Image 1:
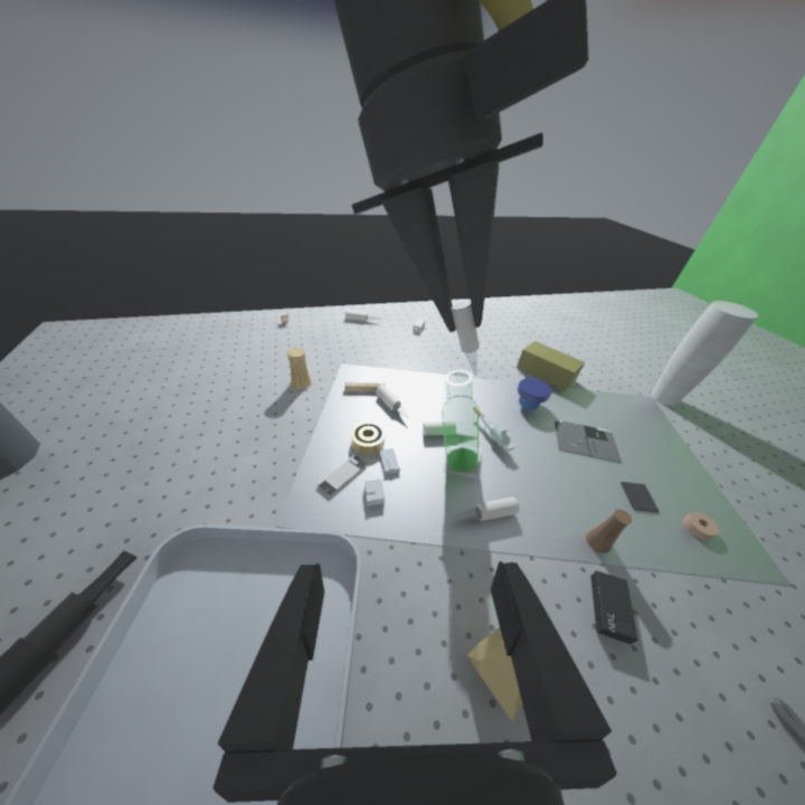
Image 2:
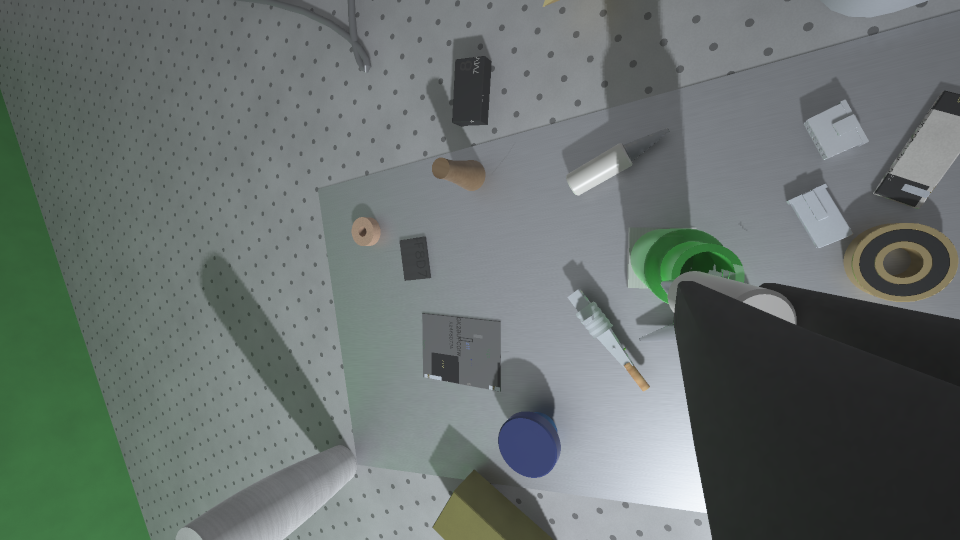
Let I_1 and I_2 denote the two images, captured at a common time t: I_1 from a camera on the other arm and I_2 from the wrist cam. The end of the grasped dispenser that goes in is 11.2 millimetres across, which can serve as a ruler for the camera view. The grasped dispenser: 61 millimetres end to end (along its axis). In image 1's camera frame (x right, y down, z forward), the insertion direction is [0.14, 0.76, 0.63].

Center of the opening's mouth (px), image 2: (707, 276)
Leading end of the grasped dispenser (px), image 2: (663, 284)

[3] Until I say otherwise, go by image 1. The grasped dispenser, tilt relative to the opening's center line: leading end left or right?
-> Right

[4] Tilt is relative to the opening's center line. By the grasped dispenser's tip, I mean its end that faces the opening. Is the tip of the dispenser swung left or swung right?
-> It's swung right.
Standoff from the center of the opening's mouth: 0.9 mm
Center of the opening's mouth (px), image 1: (458, 377)
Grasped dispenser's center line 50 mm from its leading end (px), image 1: (464, 319)
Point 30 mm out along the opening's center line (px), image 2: (735, 288)
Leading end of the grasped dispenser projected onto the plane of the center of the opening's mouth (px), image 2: (663, 283)
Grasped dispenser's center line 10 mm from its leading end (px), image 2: (674, 288)
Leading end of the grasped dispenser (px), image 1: (476, 375)

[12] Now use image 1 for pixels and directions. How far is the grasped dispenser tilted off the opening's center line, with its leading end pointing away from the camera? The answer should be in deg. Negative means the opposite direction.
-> -2
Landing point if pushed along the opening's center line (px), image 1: (476, 376)
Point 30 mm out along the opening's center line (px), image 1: (457, 345)

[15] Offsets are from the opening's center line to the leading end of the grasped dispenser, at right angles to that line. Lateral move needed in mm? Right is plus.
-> -14.3 mm

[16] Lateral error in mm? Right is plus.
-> 14.3 mm
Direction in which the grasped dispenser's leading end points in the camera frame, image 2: [0.08, -0.11, 0.99]

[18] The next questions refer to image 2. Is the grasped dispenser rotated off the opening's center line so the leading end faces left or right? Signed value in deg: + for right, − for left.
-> -10

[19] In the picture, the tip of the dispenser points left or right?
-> left
